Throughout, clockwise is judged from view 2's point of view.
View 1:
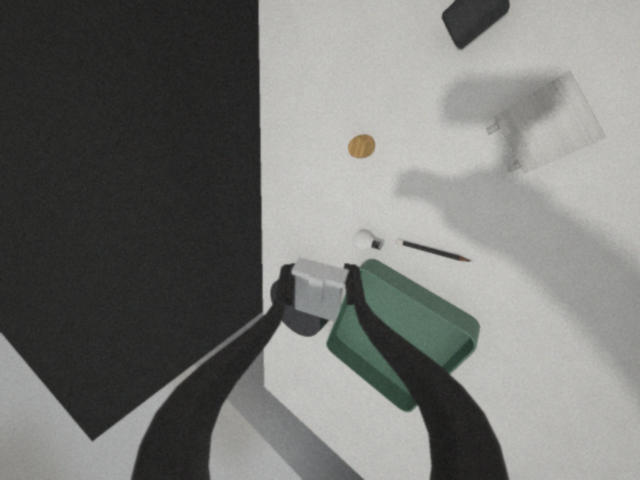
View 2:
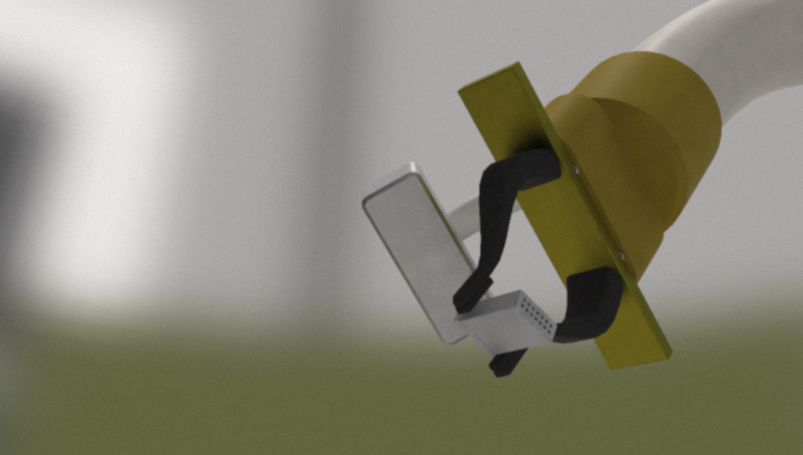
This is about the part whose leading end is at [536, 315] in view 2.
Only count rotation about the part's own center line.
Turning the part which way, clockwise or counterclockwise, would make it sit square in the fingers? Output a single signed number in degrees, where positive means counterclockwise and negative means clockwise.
-18

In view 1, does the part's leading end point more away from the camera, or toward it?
away

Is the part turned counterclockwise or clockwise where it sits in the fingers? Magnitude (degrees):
counterclockwise, 18°
